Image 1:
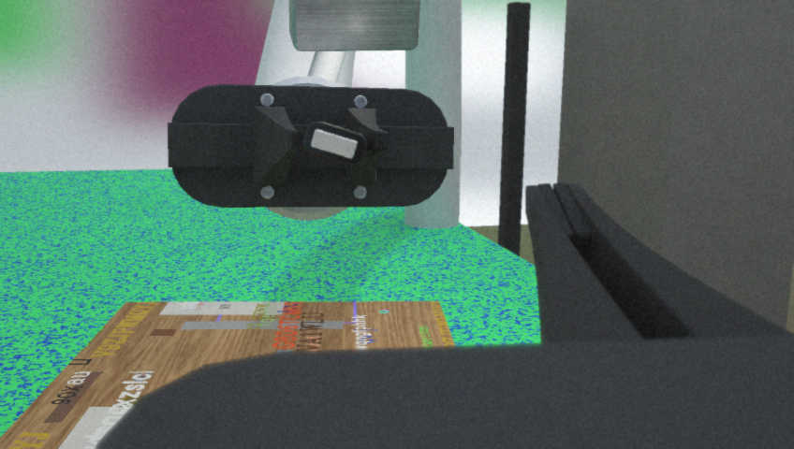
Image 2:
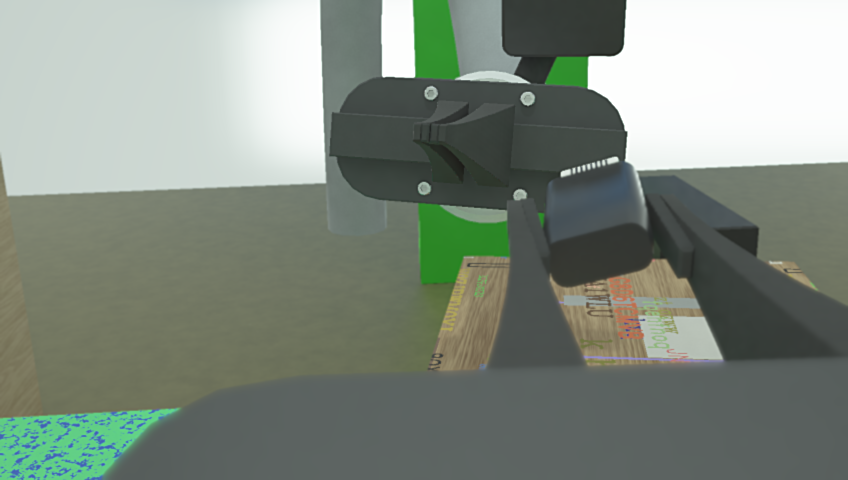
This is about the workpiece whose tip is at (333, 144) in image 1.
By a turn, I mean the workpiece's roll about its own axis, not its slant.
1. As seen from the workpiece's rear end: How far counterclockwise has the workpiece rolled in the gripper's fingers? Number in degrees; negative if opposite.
16

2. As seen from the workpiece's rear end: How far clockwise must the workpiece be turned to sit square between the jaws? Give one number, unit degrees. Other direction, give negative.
16

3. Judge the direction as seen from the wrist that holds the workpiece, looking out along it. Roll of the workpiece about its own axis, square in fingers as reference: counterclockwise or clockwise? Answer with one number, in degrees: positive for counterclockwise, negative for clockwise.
16
